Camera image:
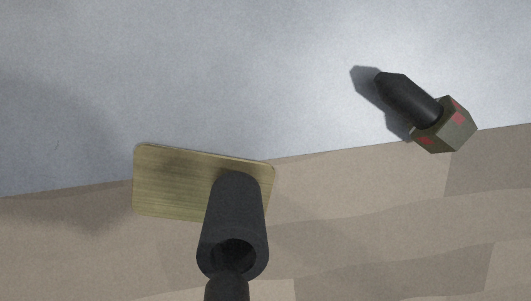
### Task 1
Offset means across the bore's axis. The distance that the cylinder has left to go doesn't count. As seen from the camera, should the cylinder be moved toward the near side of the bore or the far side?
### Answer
near

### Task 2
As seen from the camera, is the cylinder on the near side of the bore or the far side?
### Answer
far

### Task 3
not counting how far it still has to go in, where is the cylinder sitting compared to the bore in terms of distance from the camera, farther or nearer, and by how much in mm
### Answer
farther, 1.4 mm

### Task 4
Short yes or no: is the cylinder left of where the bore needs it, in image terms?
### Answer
Yes

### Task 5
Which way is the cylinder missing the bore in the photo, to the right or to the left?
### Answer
It's missing it to the left.
